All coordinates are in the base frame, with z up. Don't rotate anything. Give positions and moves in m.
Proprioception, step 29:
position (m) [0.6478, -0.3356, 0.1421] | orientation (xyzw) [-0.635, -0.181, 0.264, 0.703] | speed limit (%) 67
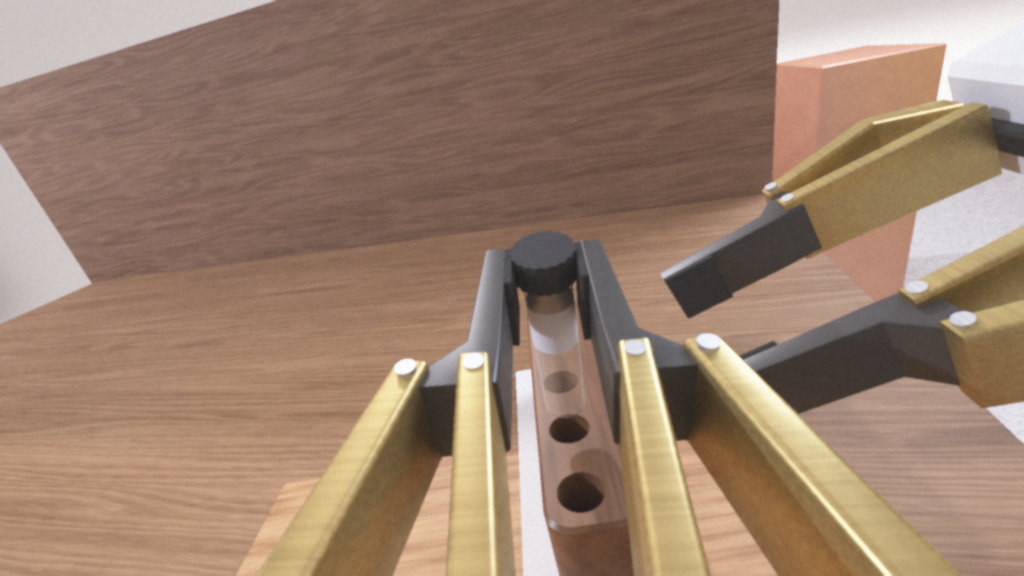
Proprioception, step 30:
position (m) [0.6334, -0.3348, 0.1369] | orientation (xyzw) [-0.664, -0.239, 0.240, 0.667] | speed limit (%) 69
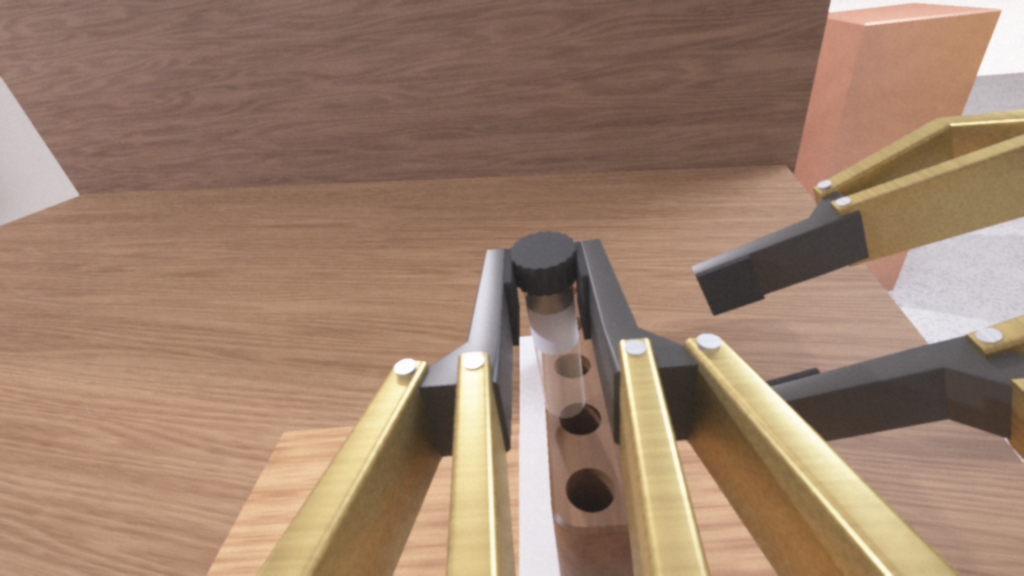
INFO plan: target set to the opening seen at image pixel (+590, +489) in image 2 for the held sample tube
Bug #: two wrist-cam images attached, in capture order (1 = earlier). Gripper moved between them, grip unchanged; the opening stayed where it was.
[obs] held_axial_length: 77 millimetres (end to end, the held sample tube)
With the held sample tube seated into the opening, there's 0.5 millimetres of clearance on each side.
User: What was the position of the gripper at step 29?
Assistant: [0.6478, -0.3356, 0.1421]
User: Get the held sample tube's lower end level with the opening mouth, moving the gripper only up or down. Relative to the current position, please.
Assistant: [0.0000, 0.0000, -0.0069]
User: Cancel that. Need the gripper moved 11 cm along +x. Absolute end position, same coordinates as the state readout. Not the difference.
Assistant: [0.7434, -0.3348, 0.1369]
